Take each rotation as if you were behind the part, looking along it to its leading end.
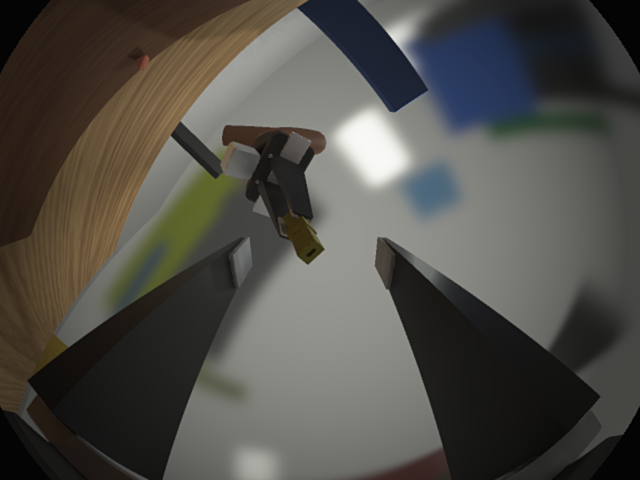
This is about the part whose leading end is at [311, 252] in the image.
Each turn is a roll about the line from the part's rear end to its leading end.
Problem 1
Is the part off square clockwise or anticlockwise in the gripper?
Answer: anticlockwise

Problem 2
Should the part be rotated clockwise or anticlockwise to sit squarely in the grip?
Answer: clockwise
